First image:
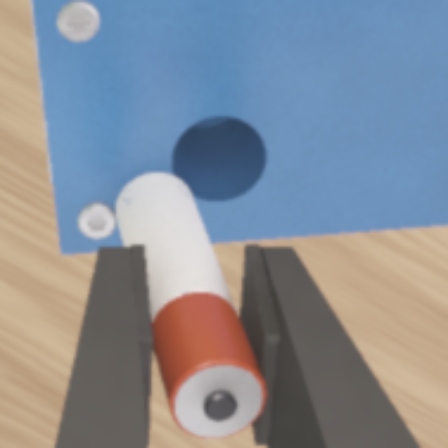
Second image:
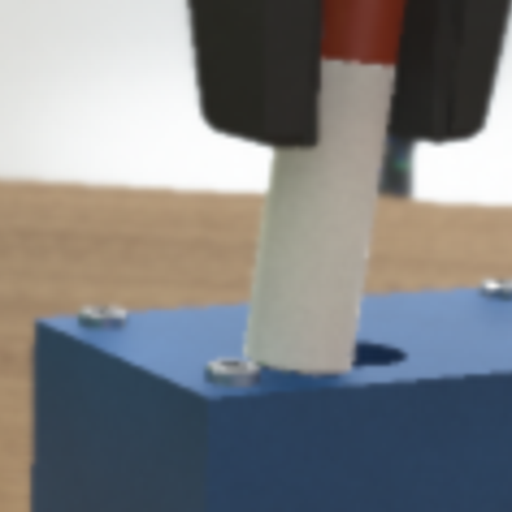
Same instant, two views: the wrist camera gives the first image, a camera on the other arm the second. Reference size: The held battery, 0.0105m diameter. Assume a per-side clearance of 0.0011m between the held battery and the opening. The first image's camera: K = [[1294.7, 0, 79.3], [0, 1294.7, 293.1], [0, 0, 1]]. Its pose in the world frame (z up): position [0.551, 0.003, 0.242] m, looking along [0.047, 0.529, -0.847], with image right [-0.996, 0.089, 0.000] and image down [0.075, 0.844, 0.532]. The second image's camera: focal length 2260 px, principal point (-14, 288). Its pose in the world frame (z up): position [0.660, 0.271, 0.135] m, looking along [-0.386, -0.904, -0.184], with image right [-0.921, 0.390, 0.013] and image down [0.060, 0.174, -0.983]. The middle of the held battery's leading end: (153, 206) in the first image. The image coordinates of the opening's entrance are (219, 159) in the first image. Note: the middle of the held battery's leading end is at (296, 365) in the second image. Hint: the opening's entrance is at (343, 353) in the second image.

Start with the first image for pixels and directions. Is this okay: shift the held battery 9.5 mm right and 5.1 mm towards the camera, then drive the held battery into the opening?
No. Tilt the held battery's back end 6 degrees left, pivoting on its leading end. Then make that move, and push it straight in.
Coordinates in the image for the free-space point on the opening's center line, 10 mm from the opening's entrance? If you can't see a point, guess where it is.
(226, 195)
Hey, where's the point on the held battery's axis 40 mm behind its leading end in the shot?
(211, 380)
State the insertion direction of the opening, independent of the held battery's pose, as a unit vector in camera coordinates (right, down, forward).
[0.00, -0.53, 0.85]
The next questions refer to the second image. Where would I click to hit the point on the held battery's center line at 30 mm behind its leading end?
(340, 58)
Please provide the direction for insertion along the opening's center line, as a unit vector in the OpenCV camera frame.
[-0.01, 0.98, 0.18]
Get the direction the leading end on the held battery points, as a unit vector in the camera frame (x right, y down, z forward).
[-0.12, 0.98, 0.15]
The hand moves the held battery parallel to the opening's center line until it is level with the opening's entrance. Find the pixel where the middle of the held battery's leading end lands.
(296, 371)
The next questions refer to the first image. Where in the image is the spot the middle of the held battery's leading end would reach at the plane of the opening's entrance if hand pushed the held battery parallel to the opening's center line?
(153, 204)
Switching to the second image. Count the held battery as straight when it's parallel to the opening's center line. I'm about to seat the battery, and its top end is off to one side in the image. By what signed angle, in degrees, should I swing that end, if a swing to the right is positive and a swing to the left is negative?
-6°
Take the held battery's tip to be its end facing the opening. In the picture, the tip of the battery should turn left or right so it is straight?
right
